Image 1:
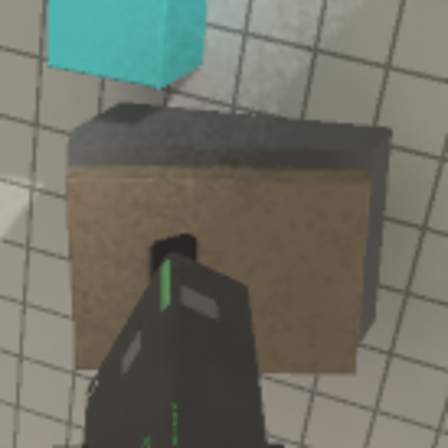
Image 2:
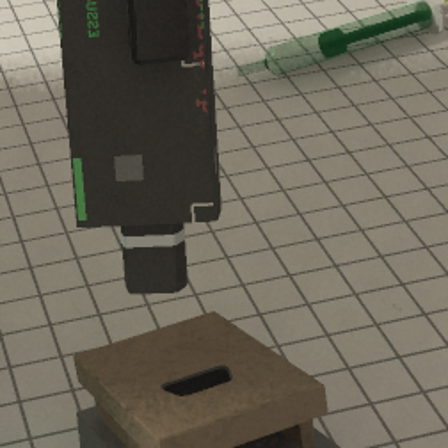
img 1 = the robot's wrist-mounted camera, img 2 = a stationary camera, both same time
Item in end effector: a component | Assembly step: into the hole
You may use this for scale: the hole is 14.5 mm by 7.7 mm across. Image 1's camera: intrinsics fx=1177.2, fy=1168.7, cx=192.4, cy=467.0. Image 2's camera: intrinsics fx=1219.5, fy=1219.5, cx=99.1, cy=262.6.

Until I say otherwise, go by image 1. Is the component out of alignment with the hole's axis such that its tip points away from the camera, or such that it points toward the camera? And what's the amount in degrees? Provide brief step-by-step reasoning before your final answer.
If it were straight, the component would be seen about 23° from end-on
It's seen about 30° from end-on
Its back end leans 30 - 23 = 7° away from the camera, so its tip points toward the camera
=> 7° toward
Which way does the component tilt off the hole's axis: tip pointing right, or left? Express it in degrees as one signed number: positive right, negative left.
-5
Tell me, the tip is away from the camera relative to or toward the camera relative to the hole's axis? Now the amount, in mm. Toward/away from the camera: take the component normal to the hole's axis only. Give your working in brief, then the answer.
Image 1: tip at (165, 292), hole at (173, 275)
Image 2: tip at (155, 289), hole at (199, 381)
Let g be the gap along the axis, d the offset away from image 1's camera, and s the offset to the right in image 1
s ≈ -1.0 mm
In image 1 it looks 2.8 mm out along the axis: 0.37 g + 0.93 d + 0.01 s = 2.8
In image 2 it looks 19.6 mm out along the axis: 0.91 g + 0.09 d + 0.41 s = 19.6
Solving: g = 22.6 mm, d = -6.0 mm
=> 6.0 mm toward
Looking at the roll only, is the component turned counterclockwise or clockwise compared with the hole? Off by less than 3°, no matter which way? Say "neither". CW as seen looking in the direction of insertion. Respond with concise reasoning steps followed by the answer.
Across its tip, its midline runs from (148, 284) to (181, 299)
Matched to the hole, that would run from (146, 292) to (183, 292)
So it's rolled about 29° clockwise
=> clockwise
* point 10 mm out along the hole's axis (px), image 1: (170, 297)
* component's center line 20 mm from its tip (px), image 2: (148, 192)
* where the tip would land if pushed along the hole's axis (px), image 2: (173, 390)
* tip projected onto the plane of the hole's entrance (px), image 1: (172, 242)
